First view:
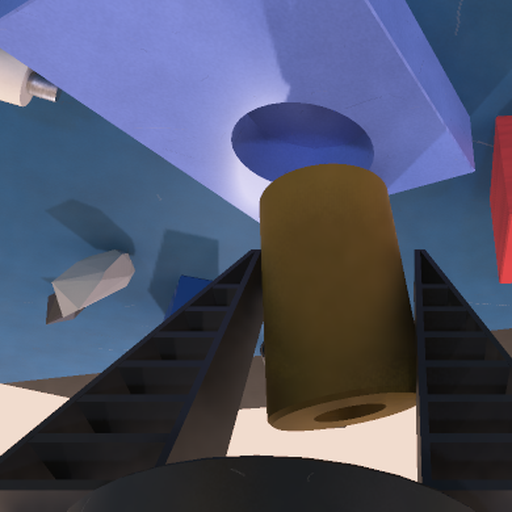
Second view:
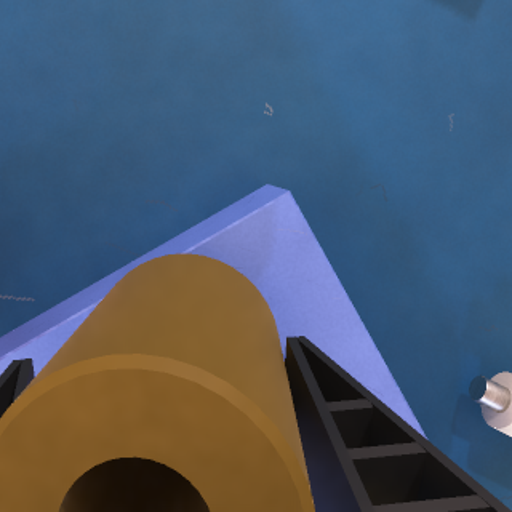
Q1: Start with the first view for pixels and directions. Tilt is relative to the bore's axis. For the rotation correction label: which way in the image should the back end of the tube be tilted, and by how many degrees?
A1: Left, 10°
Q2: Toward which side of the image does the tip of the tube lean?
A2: Left
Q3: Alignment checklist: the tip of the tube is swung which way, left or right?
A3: left
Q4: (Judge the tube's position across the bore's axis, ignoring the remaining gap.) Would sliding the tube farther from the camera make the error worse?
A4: Yes
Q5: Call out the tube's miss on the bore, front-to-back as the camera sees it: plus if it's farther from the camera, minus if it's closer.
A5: +14.1 mm
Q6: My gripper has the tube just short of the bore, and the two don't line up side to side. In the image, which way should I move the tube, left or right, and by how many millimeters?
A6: Left, 7.8 mm
